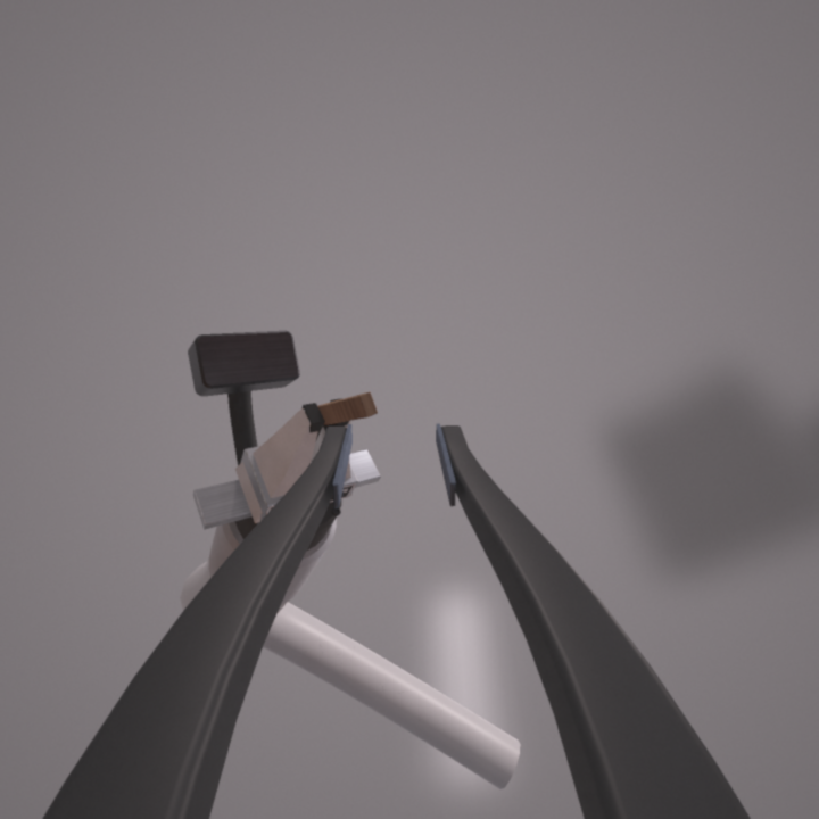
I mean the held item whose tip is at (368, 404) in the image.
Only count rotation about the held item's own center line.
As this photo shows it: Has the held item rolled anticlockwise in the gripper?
yes

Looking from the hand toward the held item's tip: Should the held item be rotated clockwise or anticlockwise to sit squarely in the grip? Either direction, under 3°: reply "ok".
anticlockwise

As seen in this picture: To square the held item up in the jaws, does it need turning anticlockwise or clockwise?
clockwise
